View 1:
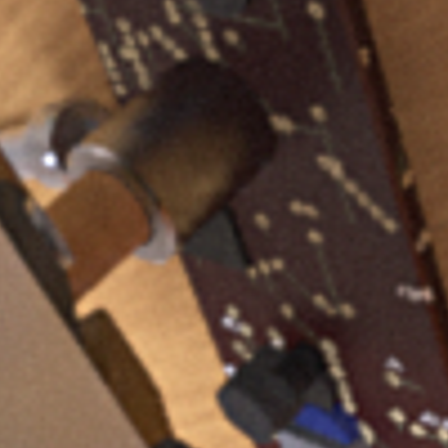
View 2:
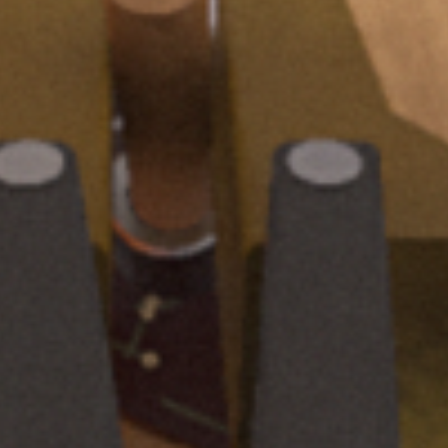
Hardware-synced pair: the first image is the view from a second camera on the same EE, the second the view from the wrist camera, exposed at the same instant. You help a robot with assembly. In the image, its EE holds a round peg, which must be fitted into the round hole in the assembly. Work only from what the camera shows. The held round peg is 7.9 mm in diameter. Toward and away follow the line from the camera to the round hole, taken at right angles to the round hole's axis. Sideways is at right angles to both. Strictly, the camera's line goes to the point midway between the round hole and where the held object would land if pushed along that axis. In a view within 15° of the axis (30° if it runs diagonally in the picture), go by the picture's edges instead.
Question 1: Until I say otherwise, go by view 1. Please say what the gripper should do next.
It's lined up and straight, so push it straight in.
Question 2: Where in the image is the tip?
(114, 207)
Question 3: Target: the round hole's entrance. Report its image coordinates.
(117, 207)
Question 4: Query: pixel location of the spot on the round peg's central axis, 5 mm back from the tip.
(74, 242)
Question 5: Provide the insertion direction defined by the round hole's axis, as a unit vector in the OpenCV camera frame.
[0.69, -0.58, 0.43]
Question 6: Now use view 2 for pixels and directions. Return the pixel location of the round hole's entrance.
(170, 191)
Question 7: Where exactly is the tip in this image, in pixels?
(171, 190)
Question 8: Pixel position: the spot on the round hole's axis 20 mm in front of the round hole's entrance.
(163, 102)
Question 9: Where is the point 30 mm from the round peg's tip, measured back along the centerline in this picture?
(160, 48)
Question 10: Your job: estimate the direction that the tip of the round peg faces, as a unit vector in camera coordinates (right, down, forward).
[0.05, 0.52, 0.85]
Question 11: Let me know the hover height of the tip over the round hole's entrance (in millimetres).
0 mm
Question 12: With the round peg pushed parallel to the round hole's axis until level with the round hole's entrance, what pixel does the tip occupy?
(171, 190)
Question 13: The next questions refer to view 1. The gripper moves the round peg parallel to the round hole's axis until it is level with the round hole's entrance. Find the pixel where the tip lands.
(116, 206)
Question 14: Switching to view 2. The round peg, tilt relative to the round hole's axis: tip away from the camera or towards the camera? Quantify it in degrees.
0 degrees
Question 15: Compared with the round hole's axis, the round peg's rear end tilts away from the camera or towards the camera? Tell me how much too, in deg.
0 degrees
